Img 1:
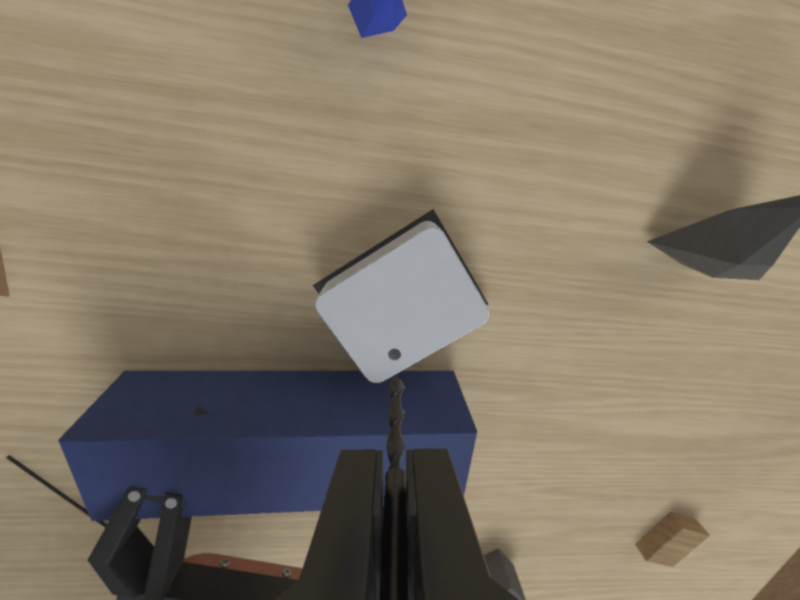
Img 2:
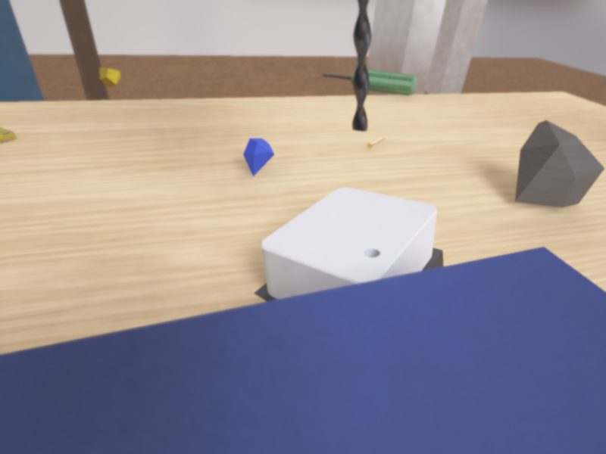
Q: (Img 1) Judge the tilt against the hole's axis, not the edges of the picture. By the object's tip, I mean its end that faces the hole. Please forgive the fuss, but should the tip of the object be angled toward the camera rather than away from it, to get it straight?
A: No

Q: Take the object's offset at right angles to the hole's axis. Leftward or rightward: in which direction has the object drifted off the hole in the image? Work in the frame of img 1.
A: Rightward

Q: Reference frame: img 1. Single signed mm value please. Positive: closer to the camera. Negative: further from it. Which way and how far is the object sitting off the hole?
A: 10.1
